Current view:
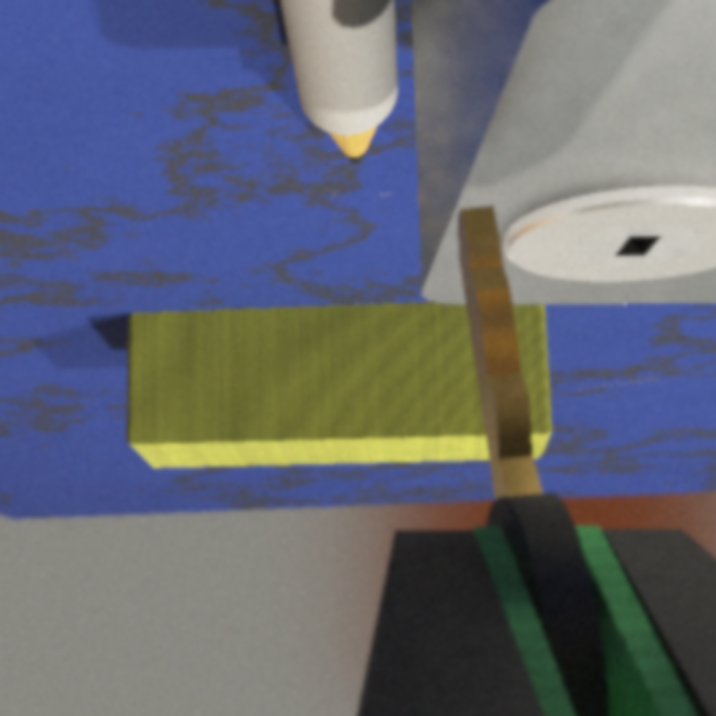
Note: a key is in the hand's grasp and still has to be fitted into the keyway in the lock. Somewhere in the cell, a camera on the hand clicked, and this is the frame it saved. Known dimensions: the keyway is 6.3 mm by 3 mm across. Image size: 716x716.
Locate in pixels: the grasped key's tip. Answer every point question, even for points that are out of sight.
[475, 210]

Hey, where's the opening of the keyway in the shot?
[637, 245]

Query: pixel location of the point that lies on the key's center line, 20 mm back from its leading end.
[511, 447]

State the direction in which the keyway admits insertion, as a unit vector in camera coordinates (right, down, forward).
[0.00, -0.97, 0.24]

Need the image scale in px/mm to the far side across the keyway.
3.2

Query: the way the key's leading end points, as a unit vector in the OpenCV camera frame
[-0.11, -0.97, 0.24]

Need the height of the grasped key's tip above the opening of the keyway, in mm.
2.2

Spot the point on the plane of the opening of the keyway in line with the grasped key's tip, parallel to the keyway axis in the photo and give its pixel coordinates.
[474, 185]

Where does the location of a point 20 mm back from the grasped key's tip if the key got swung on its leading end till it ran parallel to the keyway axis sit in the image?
[485, 449]

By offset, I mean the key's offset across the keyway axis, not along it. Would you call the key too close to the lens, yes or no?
Yes

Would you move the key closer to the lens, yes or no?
No

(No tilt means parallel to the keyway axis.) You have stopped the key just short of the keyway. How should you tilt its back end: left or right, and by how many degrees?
Left, 5.8°

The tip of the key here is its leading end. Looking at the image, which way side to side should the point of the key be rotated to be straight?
Right

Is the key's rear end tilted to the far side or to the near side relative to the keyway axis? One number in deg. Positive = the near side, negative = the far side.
-1.6

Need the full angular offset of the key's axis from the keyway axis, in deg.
6.0
